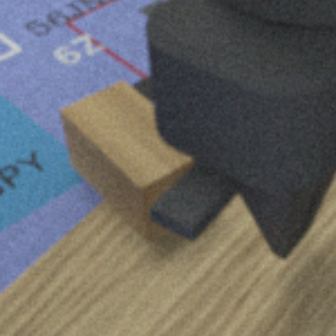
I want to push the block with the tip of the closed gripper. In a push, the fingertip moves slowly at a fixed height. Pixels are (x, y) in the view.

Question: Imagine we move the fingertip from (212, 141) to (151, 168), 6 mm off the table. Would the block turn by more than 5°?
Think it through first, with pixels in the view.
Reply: In the view, it goes mostly left.
The center of mass is at (135, 158). Projected to the push's height, it's at (137, 175).
The push's line passes through the center of mass.
Pushing left, through the center of mass, slides it with almost no turn.
Answer: No.
